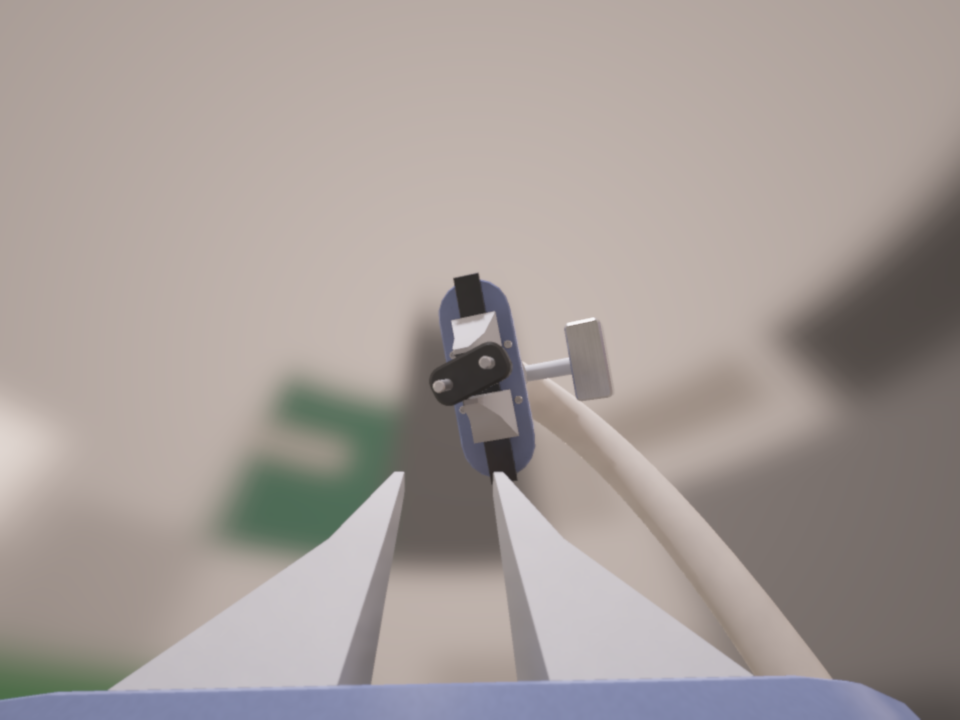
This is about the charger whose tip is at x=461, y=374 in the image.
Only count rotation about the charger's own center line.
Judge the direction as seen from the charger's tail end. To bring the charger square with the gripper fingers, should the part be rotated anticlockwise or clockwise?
anticlockwise
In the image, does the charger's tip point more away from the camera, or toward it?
toward
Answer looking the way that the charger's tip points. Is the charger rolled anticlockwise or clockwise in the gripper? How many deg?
17 degrees clockwise
